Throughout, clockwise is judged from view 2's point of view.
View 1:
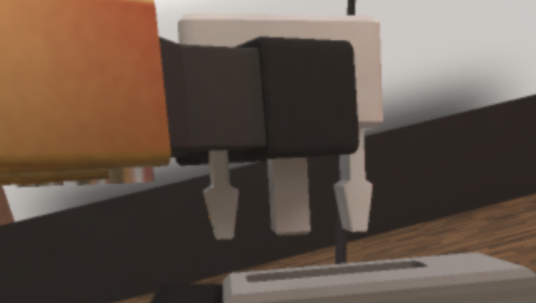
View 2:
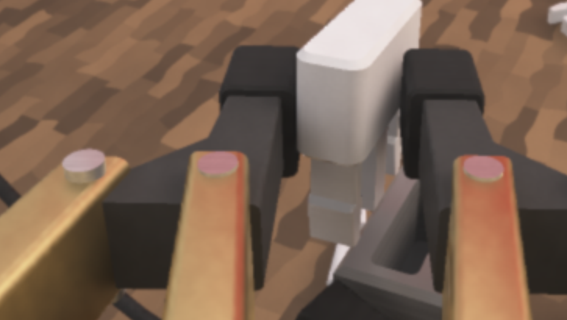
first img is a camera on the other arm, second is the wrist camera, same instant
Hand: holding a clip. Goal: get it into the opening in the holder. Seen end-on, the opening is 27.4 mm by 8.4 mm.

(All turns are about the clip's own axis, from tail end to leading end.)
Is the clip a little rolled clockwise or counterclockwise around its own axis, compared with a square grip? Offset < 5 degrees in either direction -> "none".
Clockwise
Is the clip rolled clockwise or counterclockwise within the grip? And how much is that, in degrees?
20 degrees clockwise
